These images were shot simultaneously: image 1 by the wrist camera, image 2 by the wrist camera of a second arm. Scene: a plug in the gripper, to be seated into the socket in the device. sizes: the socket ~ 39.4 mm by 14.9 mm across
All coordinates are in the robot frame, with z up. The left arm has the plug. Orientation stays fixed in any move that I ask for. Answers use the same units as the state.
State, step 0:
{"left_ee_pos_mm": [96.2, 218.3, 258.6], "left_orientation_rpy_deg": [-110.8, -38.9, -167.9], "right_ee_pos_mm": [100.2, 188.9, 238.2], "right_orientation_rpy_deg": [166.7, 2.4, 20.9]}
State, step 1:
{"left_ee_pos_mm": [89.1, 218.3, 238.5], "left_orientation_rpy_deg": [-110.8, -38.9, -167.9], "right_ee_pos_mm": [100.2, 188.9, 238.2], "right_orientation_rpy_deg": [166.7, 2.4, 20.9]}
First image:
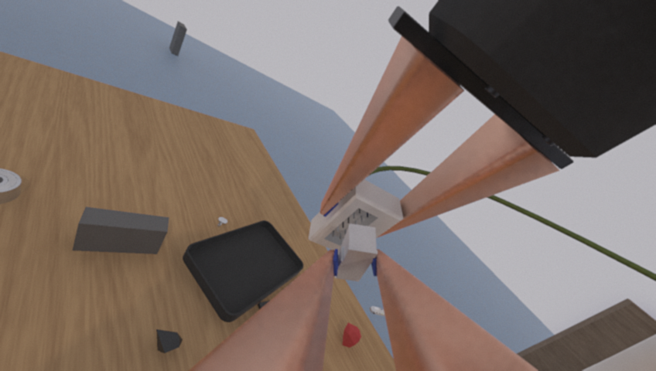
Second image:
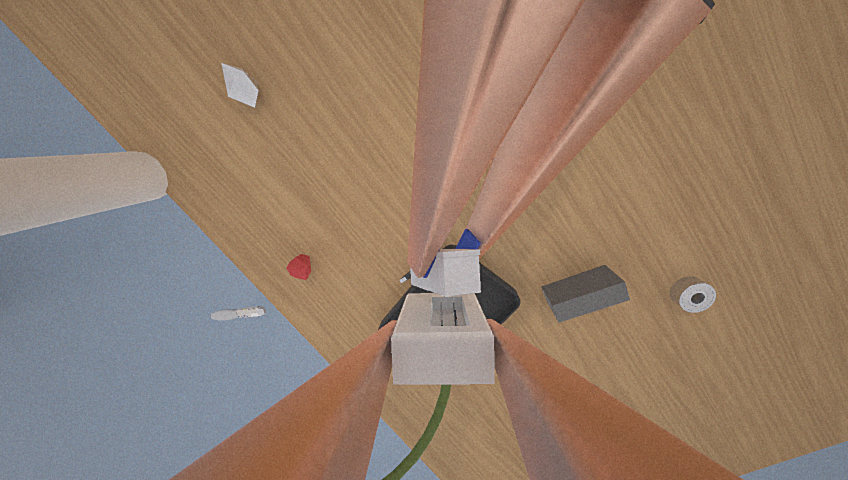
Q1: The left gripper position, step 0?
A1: [96.2, 218.3, 258.6]
